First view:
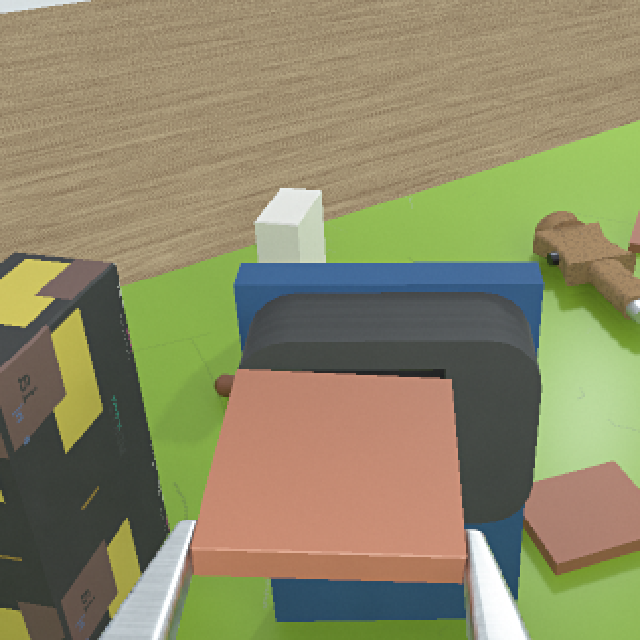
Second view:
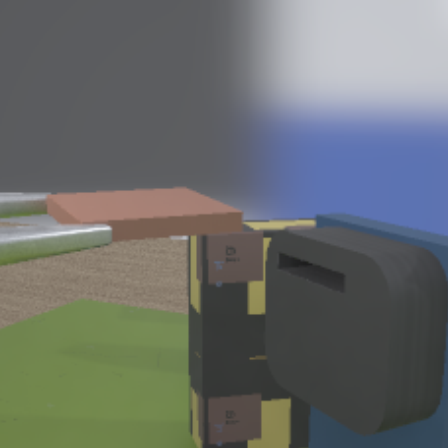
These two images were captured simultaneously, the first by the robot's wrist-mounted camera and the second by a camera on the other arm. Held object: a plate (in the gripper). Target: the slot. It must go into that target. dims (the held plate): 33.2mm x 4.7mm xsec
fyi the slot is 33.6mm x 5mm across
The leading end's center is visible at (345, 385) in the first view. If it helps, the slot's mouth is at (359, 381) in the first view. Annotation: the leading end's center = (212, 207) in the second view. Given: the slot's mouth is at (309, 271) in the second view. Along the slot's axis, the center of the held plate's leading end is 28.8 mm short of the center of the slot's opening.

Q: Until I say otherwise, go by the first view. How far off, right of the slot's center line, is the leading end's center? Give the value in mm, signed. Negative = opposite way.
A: -2.4
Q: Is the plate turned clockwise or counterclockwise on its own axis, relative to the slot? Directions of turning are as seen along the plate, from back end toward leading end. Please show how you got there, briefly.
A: Across its leading end, its midline runs from (237, 381) to (450, 390)
Matched to the slot, that would run from (238, 387) to (450, 384)
So it's rolled about 4° clockwise
So: Clockwise
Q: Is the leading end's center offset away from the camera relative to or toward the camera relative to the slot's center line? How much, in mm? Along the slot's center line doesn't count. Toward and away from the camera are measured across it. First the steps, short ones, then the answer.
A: The first view: leading end at (345, 385), slot at (359, 381)
The second view: leading end at (212, 207), slot at (309, 271)
Let g be the gap along the axis, d the offset away from the first view's camera, and s the offset to the right in the first view
s ≈ -2.4 mm
In the first view it looks 0.8 mm out along the axis: 0.57 g + 0.82 d + 0.01 s = 0.8
In the second view it looks 22.0 mm out along the axis: 0.85 g + 0.19 d - 0.49 s = 22.0
Solving: g = 28.7 mm, d = -19.0 mm
So: Toward, 19.0 mm
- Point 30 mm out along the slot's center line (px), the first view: (352, 484)
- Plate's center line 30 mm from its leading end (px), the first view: (333, 519)
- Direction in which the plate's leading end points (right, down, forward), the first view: [-0.03, -0.55, 0.83]
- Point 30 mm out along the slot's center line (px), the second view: (208, 283)
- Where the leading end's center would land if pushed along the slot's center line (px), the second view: (309, 201)
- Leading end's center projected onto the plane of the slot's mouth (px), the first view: (353, 295)
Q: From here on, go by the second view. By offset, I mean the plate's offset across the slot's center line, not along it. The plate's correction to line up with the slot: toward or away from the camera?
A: Away
